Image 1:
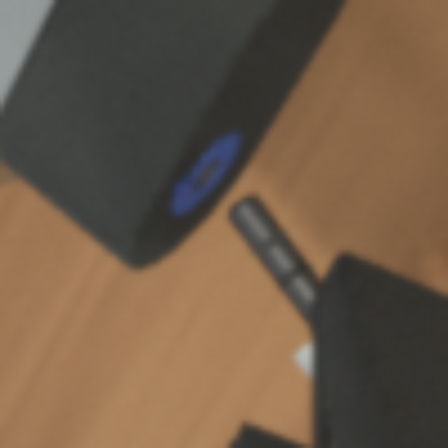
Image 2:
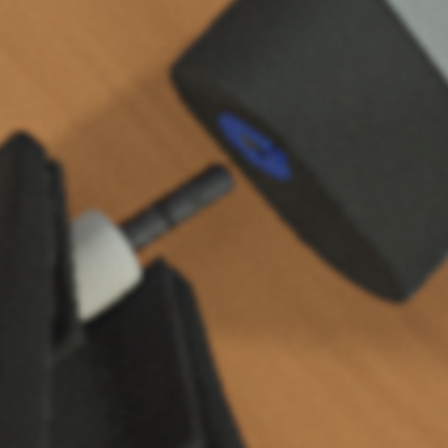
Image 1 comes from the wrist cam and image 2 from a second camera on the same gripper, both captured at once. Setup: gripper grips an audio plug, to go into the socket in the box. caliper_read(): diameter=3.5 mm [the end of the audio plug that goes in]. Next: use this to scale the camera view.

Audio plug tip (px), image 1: [239, 202]
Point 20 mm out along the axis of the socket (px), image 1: [376, 313]
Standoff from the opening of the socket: 4 mm
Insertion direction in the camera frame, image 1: [-0.76, -0.64, 0.09]
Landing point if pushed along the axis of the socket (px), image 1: [205, 174]

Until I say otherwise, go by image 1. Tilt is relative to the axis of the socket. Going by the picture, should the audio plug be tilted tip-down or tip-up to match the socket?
tip-down
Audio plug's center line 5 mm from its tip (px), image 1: [272, 246]
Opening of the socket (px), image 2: [253, 146]
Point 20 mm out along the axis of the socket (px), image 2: [118, 289]
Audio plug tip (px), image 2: [226, 174]
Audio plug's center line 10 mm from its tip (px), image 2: [146, 226]
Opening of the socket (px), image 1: [206, 174]

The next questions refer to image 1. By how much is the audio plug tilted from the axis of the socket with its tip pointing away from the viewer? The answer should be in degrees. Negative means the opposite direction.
-6.6

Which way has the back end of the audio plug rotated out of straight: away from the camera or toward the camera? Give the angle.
Away from the camera, 6.6°
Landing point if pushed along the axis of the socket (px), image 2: [253, 145]
